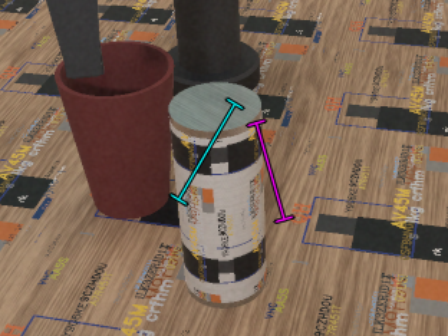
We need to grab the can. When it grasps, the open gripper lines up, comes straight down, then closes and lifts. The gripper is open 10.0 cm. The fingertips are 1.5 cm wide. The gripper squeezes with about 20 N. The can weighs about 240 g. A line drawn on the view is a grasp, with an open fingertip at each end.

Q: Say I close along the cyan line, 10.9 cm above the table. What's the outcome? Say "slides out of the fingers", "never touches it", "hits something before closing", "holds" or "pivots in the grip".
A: holds
